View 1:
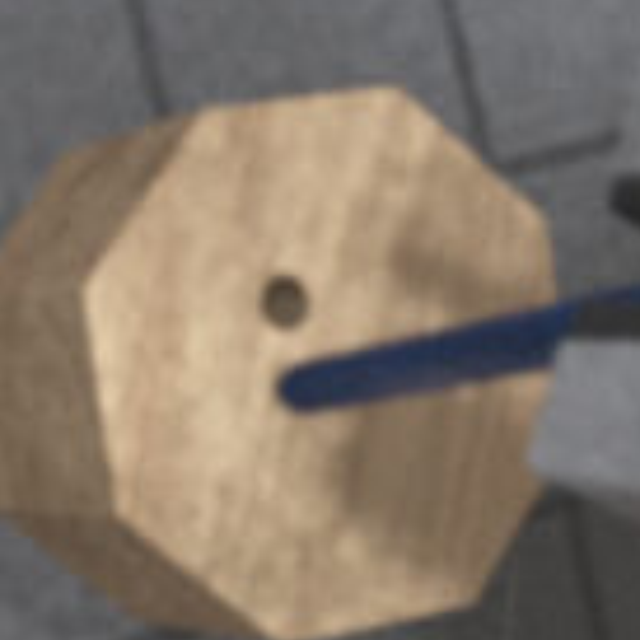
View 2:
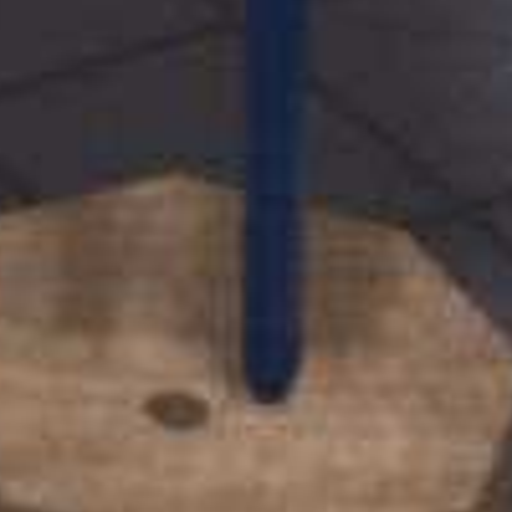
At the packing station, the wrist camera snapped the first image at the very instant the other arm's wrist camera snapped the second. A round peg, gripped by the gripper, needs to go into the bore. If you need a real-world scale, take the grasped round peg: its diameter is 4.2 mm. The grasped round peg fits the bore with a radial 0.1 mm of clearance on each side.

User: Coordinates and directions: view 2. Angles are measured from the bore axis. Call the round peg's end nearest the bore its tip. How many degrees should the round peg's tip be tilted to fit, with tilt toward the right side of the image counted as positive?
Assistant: -5°
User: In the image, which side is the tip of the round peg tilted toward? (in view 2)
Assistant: Right
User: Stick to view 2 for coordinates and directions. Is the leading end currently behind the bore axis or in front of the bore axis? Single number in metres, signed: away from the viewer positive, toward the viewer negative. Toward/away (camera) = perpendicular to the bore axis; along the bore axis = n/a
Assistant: +0.0027
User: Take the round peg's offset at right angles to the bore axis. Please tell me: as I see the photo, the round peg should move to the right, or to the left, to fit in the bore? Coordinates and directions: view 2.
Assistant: To the left
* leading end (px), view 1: (287, 391)
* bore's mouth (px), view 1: (285, 303)
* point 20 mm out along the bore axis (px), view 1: (425, 287)
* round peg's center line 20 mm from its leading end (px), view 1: (434, 360)
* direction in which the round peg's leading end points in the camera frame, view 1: [-0.42, 0.14, 0.90]
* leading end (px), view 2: (270, 395)
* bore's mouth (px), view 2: (177, 410)
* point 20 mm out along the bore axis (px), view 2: (205, 170)
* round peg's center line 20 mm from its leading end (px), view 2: (274, 155)
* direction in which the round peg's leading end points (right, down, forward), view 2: [0.04, 0.86, 0.50]
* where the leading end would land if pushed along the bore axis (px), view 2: (270, 398)
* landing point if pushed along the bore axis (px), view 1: (285, 391)
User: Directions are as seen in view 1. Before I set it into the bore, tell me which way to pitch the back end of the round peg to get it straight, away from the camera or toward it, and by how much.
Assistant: Toward the camera by 2°
